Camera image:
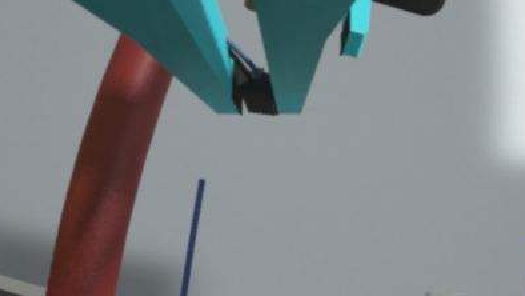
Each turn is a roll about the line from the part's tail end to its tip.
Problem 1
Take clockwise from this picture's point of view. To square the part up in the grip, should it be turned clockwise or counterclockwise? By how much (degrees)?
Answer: Counterclockwise, 8°

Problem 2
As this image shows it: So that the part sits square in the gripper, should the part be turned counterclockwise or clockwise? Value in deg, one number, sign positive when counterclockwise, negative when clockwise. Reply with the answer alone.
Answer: 8

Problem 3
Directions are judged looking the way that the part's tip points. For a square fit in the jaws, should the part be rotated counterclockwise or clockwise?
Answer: Counterclockwise
